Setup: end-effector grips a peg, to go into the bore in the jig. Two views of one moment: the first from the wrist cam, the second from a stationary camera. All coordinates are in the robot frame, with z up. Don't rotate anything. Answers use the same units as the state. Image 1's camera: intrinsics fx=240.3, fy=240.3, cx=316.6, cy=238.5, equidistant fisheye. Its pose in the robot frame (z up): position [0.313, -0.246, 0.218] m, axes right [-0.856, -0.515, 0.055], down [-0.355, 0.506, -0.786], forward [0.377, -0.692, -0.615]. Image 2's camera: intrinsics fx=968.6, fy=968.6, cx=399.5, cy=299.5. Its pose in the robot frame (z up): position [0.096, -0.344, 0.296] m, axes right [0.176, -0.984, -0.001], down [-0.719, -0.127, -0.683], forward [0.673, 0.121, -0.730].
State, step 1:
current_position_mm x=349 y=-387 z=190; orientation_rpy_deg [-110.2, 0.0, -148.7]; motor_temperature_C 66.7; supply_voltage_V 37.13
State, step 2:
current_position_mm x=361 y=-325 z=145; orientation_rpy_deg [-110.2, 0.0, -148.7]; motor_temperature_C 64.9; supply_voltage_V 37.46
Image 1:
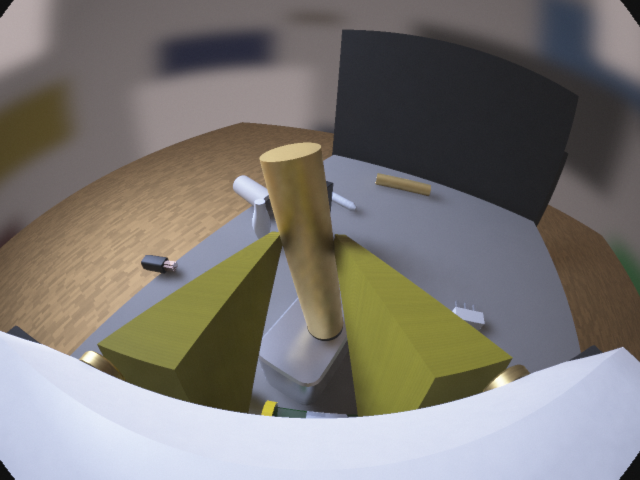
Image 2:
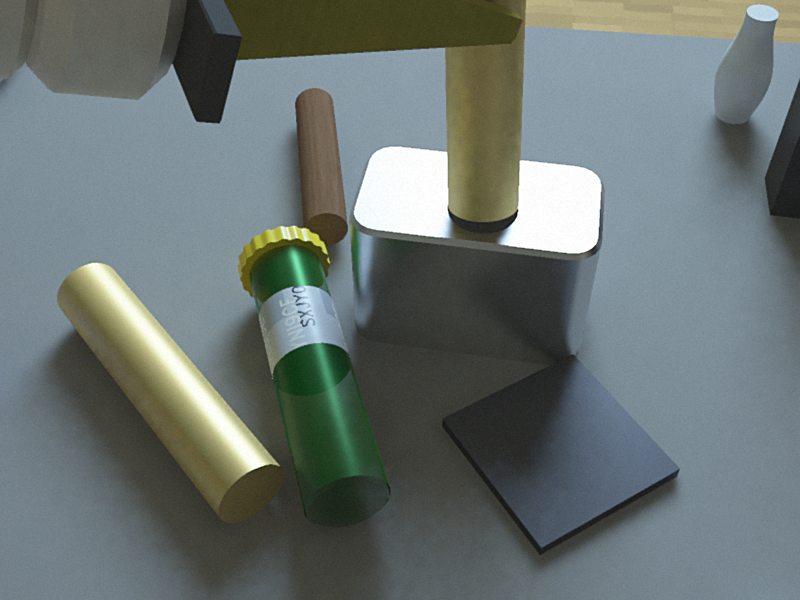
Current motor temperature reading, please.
64.9 C
